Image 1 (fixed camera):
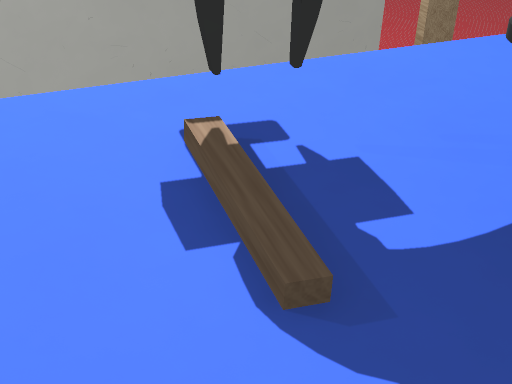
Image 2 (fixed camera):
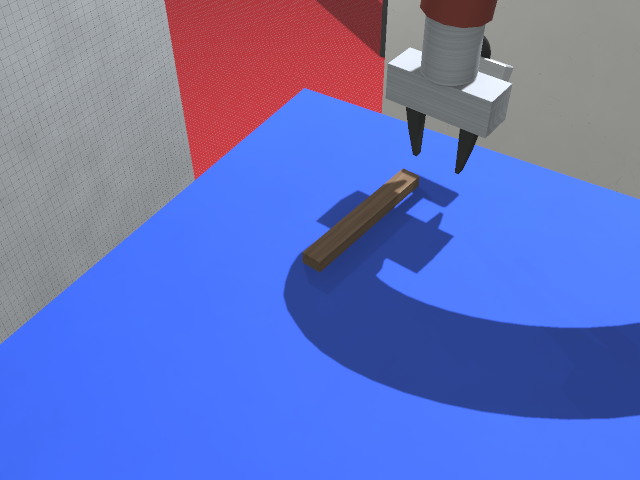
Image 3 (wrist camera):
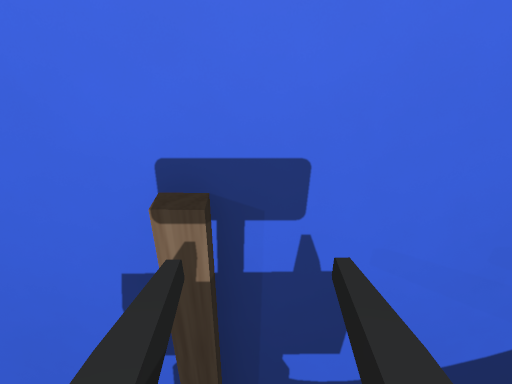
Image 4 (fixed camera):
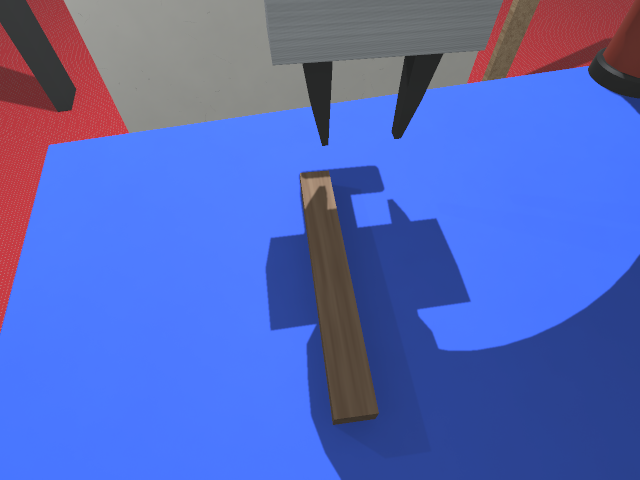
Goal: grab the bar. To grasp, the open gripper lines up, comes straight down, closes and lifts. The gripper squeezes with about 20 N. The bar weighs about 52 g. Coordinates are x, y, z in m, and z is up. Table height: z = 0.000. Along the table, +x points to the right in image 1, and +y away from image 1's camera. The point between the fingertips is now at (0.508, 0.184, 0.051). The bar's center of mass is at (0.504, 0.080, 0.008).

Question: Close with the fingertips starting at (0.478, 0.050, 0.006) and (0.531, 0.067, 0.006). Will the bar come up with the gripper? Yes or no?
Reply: Yes
